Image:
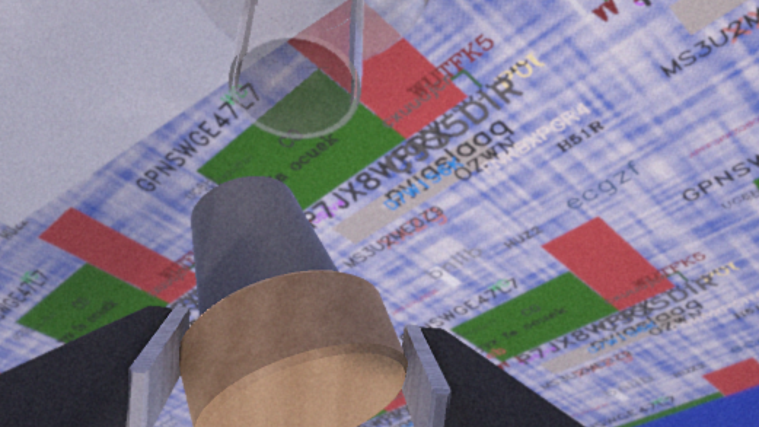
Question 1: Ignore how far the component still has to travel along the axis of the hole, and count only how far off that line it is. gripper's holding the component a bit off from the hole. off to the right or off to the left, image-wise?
to the left

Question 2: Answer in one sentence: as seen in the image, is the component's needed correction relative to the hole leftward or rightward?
Its needed correction is rightward.

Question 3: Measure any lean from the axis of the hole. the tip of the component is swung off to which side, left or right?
left

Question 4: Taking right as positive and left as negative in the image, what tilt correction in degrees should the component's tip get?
21°
